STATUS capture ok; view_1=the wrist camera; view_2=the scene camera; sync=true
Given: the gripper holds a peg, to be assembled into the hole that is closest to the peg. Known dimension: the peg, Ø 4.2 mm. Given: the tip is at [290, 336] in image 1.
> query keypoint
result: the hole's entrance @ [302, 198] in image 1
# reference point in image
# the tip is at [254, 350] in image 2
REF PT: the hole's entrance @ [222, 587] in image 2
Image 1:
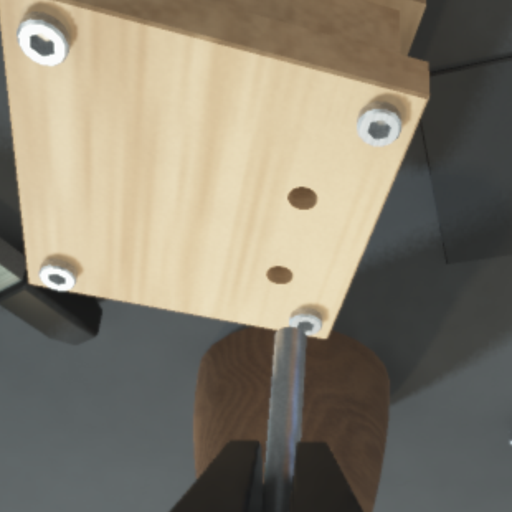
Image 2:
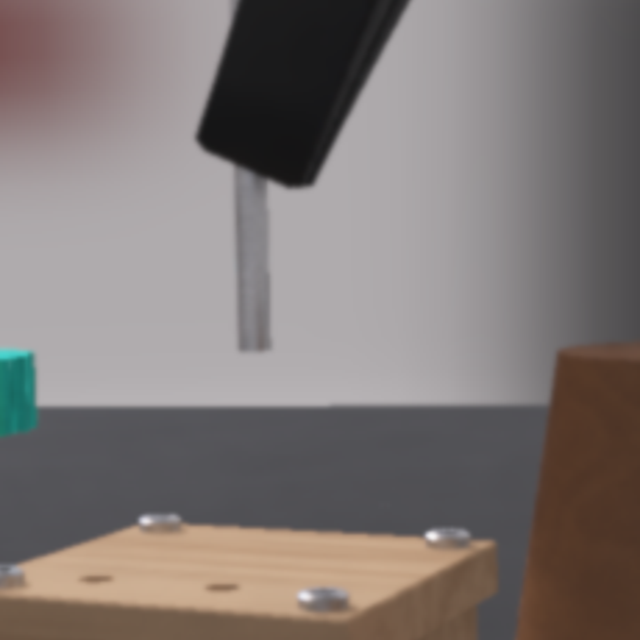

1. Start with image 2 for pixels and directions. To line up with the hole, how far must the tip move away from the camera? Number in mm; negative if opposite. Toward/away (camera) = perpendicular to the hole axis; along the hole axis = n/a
0.9
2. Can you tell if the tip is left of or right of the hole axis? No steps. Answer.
right
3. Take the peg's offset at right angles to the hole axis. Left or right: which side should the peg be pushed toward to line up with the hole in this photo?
left
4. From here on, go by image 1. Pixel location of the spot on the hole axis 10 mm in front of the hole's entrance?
[299, 246]
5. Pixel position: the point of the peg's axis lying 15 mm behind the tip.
[284, 432]
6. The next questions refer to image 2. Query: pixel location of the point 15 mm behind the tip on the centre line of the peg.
[251, 230]
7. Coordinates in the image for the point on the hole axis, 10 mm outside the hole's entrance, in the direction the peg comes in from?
[220, 510]
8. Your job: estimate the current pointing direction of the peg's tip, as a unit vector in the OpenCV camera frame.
[0.02, 0.99, 0.12]
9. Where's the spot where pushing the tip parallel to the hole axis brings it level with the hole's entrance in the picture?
[259, 588]
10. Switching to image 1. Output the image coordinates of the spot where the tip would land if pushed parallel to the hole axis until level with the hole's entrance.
[301, 174]
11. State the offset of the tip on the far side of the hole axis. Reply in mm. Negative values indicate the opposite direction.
-4.8
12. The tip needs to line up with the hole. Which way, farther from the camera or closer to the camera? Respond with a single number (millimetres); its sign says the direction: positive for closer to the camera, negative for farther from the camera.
-4.8
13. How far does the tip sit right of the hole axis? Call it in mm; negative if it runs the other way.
-0.4
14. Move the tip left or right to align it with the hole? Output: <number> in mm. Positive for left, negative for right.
-0.4
